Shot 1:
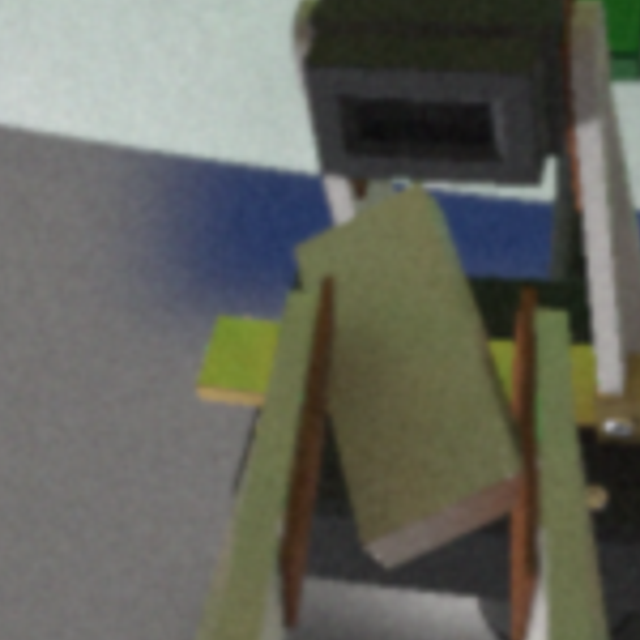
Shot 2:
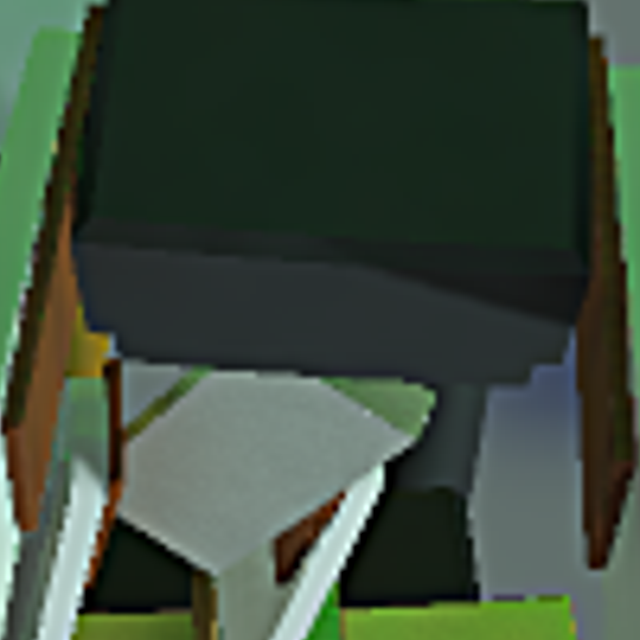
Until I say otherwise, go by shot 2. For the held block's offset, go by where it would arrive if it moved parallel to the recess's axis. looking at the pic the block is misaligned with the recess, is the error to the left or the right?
to the right

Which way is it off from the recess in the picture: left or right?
Right

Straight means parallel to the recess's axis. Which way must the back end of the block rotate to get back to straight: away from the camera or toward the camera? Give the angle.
Away from the camera, 4.7°

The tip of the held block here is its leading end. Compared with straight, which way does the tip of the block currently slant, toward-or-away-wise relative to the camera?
Away from the camera

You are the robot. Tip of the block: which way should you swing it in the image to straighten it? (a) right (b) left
b

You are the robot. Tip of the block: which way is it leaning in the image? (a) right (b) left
a
